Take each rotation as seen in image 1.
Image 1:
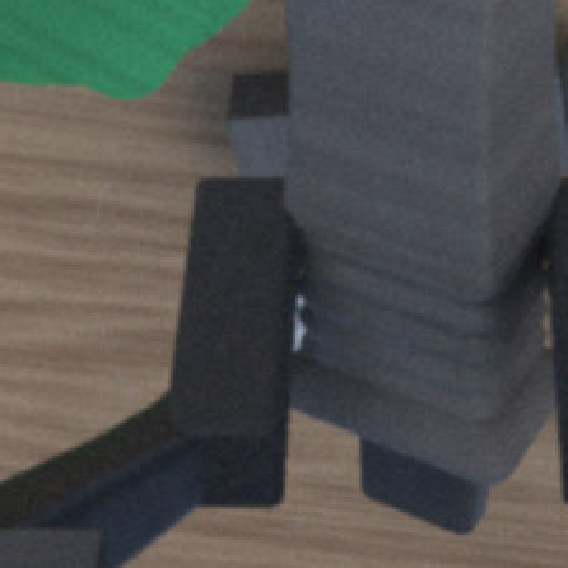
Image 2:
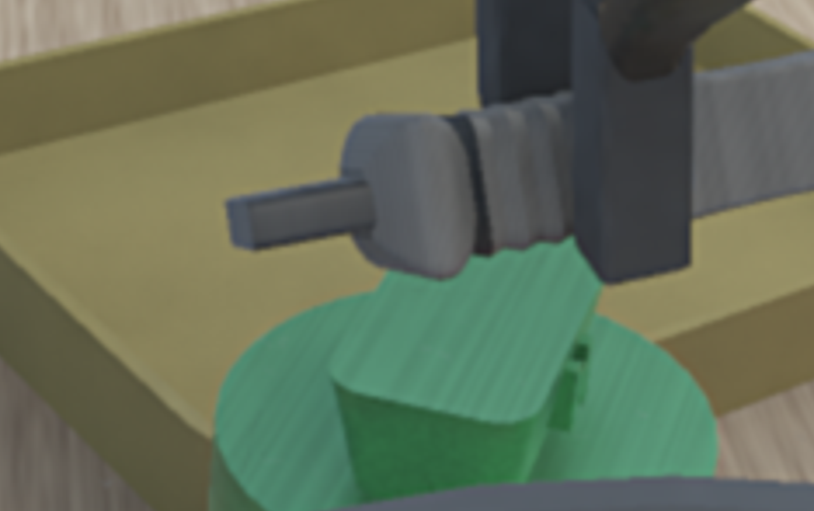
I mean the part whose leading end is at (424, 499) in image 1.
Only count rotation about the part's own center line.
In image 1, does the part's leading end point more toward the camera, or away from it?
away
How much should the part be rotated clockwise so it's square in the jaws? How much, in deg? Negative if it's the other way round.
-28
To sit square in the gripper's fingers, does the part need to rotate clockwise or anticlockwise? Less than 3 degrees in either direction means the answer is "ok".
anticlockwise
